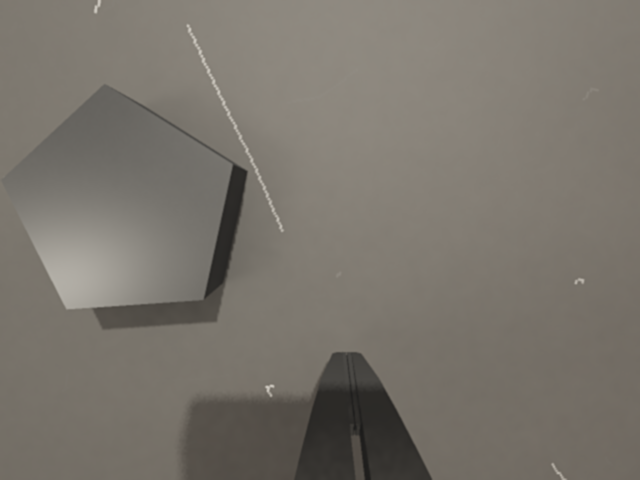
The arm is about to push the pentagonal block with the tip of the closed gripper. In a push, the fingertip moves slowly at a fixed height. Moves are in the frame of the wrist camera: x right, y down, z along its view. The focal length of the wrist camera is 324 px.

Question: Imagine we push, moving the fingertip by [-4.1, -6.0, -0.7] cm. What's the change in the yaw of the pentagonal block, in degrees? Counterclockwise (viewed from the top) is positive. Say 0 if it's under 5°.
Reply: 21
